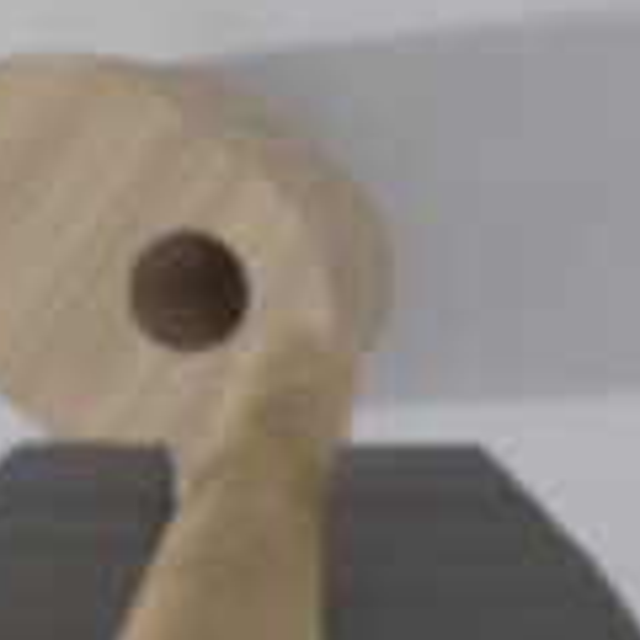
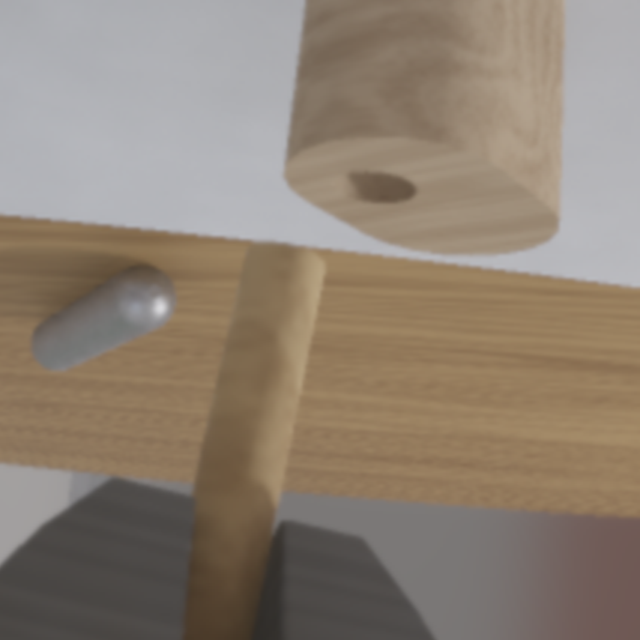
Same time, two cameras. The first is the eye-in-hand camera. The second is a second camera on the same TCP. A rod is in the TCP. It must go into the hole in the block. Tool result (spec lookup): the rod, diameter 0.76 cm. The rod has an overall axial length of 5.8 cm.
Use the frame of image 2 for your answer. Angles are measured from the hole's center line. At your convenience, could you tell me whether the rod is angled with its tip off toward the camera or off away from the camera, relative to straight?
Away
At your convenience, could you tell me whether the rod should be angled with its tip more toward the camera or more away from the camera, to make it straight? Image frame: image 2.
Toward
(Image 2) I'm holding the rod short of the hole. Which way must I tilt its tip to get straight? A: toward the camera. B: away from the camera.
A
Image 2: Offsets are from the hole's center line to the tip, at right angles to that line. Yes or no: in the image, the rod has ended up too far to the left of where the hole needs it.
Yes
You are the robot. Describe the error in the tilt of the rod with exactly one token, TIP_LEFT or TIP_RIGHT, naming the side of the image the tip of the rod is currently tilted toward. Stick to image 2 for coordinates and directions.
TIP_RIGHT
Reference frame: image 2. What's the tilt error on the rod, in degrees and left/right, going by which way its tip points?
4.7° right
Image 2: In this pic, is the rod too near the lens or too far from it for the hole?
Too near
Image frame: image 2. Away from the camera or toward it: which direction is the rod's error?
Toward the camera.
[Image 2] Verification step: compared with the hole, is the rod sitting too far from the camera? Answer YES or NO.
NO
